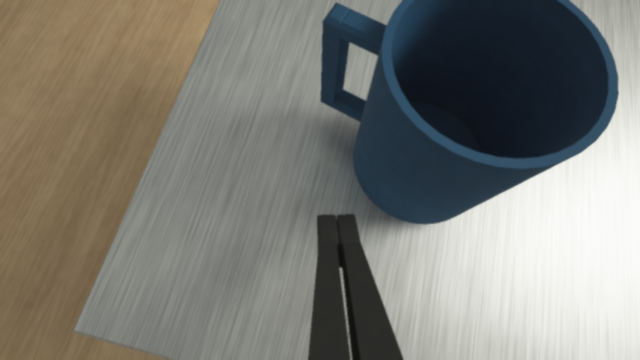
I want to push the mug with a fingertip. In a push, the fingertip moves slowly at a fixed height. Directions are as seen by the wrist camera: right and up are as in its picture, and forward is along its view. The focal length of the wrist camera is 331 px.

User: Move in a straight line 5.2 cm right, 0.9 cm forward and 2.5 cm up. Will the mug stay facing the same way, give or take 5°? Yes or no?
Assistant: No

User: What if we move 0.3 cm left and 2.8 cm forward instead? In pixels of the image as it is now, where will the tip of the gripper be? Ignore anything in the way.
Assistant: [328, 219]

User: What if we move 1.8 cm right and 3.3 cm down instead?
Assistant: [373, 297]

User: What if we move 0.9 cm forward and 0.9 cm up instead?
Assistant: [335, 205]

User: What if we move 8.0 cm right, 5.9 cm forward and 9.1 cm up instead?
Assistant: [455, 71]

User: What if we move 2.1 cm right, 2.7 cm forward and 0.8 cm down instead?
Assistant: [371, 233]

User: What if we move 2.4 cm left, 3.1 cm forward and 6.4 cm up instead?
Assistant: [289, 103]

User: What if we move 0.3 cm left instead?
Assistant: [329, 226]
